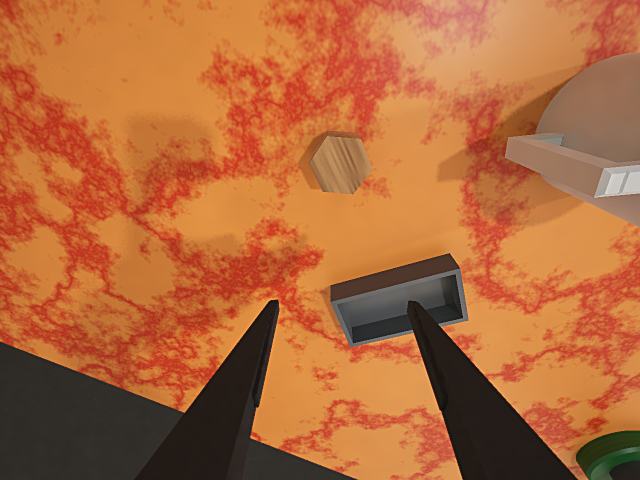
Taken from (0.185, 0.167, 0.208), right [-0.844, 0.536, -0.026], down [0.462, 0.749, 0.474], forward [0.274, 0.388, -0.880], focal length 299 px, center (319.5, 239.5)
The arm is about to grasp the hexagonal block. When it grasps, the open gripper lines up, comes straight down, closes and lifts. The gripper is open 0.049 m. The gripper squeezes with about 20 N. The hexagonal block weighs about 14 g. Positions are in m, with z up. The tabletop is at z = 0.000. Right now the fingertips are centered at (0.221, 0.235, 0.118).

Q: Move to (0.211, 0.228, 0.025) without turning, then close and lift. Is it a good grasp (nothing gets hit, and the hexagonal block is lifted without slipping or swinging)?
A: No.
